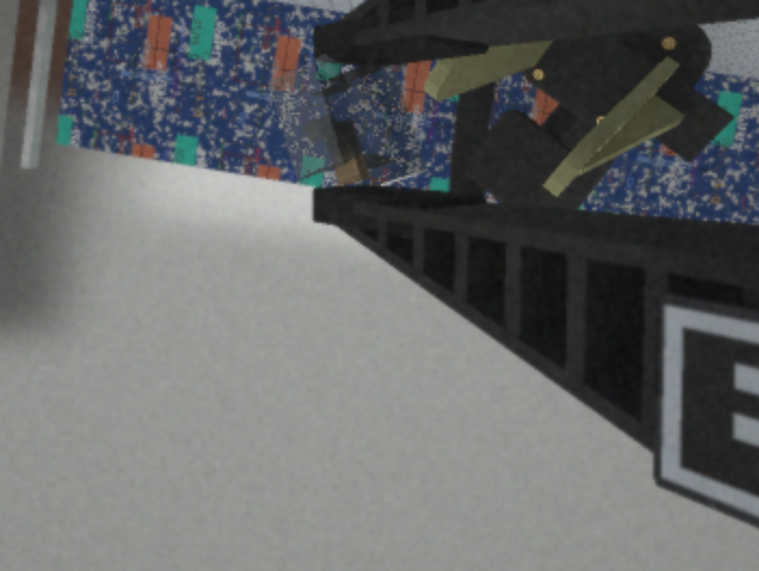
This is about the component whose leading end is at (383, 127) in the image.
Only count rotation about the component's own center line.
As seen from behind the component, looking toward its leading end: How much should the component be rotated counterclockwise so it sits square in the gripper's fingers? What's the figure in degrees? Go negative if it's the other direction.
-19
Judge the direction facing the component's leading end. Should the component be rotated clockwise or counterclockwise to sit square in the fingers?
Counterclockwise
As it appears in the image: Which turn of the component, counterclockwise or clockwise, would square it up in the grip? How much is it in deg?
Clockwise, 19°
